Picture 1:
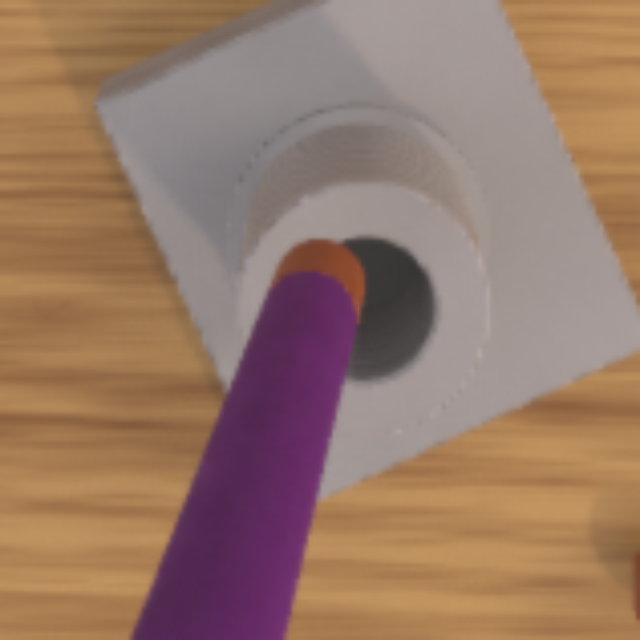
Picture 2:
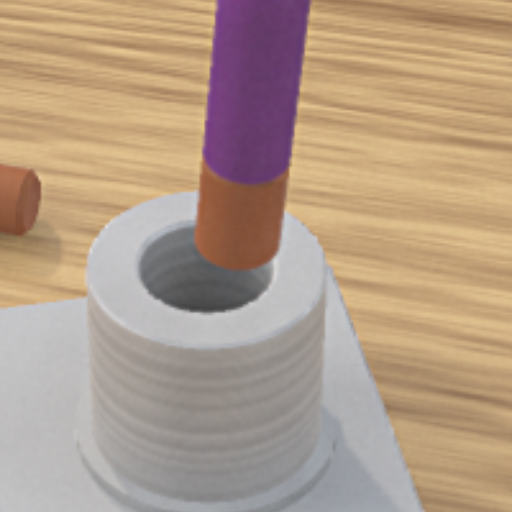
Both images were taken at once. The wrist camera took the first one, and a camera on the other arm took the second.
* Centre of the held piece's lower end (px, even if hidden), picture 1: [319, 282]
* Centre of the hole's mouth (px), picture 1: [363, 310]
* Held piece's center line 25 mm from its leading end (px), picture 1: [299, 348]
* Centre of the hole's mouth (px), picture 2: [206, 265]
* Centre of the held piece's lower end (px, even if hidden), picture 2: [236, 245]
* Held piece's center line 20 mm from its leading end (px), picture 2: [250, 120]
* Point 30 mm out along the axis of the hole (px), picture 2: [207, 67]
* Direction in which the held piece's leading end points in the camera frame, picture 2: [0.00, 0.72, 0.69]
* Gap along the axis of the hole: 0.009 m
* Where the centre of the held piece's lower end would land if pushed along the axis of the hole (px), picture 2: [235, 304]
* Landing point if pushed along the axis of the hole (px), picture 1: [319, 255]
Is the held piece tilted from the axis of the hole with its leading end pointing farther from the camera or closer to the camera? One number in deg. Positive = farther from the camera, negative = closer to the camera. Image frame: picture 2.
5
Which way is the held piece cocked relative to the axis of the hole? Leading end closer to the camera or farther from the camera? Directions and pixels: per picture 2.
Farther
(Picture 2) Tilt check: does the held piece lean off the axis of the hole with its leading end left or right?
Left
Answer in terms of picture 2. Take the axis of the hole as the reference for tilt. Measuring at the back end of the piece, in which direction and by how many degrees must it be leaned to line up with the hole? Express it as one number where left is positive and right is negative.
+4°
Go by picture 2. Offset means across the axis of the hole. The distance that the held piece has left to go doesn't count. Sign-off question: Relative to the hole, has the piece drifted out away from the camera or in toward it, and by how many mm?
In toward the camera, 7 mm
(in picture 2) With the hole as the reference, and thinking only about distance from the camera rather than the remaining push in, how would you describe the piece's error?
Closer to the camera than the target
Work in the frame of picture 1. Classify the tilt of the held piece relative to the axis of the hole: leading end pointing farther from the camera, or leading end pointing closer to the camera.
Farther
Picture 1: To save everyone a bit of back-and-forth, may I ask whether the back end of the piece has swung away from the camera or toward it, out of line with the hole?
Toward
